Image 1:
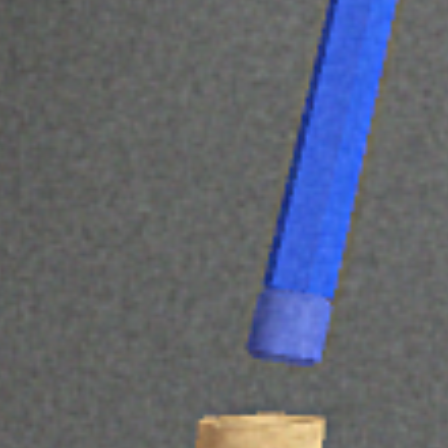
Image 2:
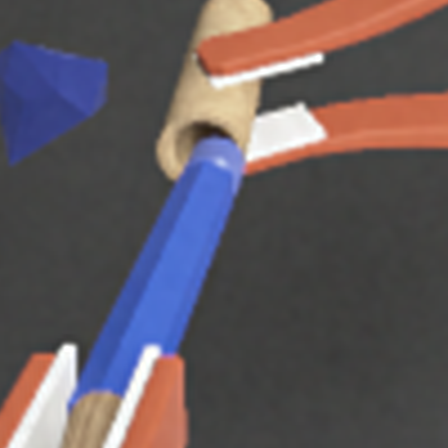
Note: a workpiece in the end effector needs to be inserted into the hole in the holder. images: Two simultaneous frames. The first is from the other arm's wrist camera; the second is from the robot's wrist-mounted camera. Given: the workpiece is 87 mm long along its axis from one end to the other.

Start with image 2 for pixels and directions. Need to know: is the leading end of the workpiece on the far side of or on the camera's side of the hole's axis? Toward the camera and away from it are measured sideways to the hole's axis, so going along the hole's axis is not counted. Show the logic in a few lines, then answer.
Image 2: leading end at (218, 161), hole at (202, 152)
Image 1: leading end at (281, 362), hole at (262, 419)
Let g be the gap along the axis, d the offset away from image 2's camera, and s the offset to the right in image 2
s ≈ 3.0 mm
In image 2 it looks 0.9 mm out along the axis: 0.57 g + 0.82 d - 0.01 s = 0.9
In image 1 it looks 6.8 mm out along the axis: 1.0 g + 0.04 d - 0.08 s = 6.8
Solving: g = 7.2 mm, d = -3.9 mm
So: Camera's side
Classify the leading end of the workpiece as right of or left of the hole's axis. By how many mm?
Right, 3.0 mm
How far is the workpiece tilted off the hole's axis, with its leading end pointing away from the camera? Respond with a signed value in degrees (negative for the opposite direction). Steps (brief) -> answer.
If it were straight, the workpiece would be seen about 35° from end-on
It's seen about 29° from end-on
Its back end leans 35 - 29 = 6° towards the camera, so its leading end points away from the camera
So: 6
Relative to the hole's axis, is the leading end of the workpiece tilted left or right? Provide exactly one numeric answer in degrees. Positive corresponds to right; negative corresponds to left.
5
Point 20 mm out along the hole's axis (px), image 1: (274, 261)
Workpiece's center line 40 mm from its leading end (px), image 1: (348, 66)
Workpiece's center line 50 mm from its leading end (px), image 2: (138, 344)
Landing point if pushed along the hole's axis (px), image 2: (223, 137)
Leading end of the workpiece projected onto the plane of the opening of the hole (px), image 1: (277, 422)
